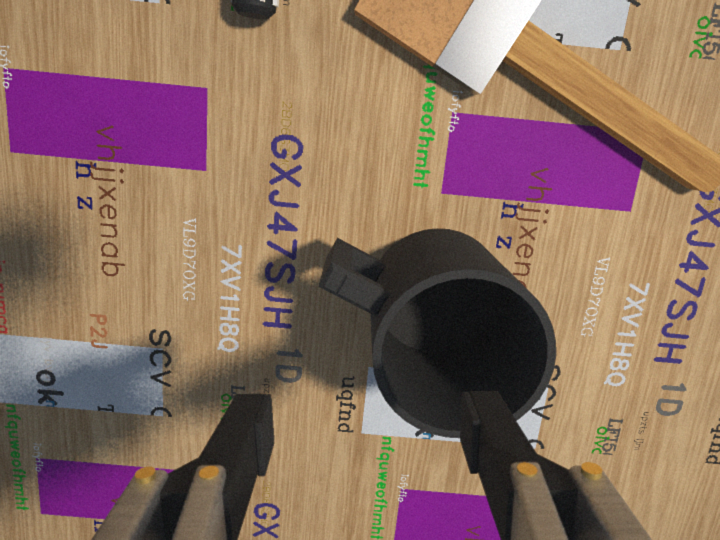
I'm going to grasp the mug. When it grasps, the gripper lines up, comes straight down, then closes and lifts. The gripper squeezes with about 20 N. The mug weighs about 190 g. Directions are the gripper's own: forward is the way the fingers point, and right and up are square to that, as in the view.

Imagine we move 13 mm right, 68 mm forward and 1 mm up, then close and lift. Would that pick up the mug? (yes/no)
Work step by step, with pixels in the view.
Open fingertips: (326, 332) and (461, 330)
Their height above the table: 60 mm
Way in: clear.
The fingers overlap it by 23 mm from their tips.
Width at the pads: 4 mm
Once gripped, the pads press on it about 10° from head-on.
Weight: about 190 g
Center of mass: (435, 310), 29 mm horizontally from the middle of where it's gripped
The pads can hold that.
Answer: yes
